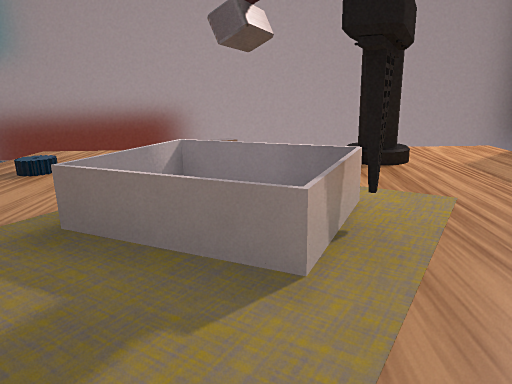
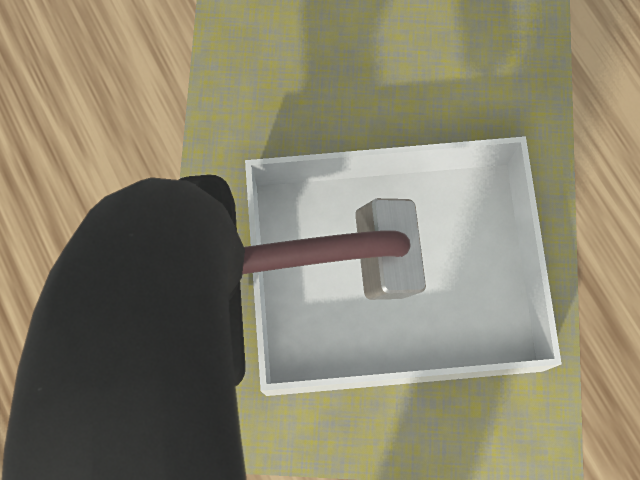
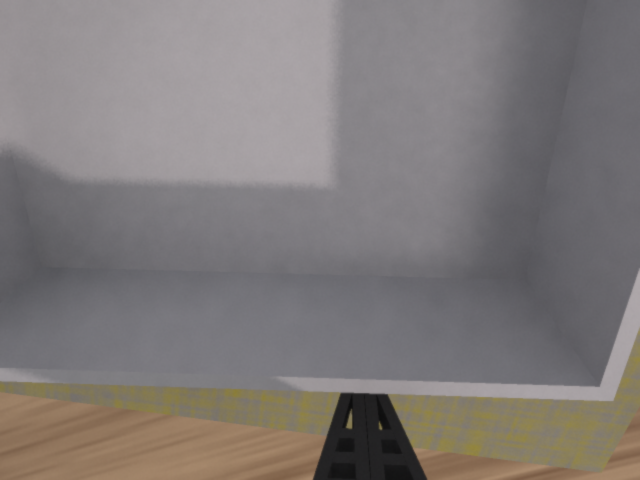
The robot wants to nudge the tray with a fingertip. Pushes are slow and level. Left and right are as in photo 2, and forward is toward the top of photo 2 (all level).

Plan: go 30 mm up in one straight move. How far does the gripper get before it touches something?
All the way
